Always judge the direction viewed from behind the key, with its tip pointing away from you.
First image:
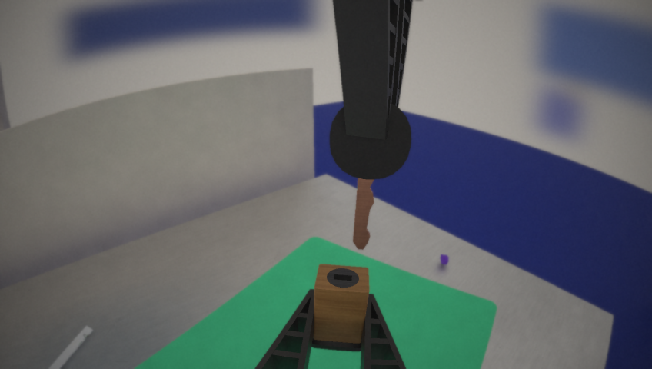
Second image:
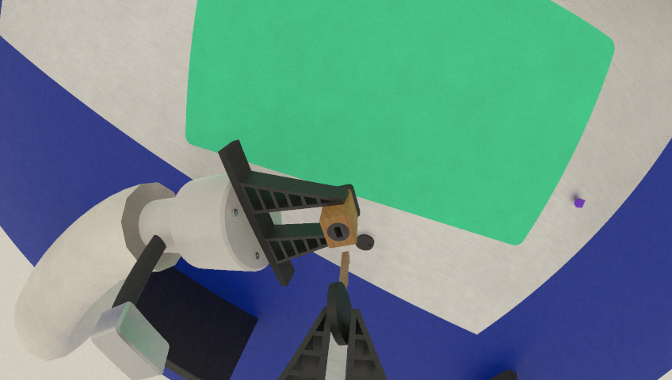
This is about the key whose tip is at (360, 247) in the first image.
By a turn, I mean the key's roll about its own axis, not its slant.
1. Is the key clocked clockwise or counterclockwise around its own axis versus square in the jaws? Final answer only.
Counterclockwise

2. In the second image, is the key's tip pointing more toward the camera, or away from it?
Away
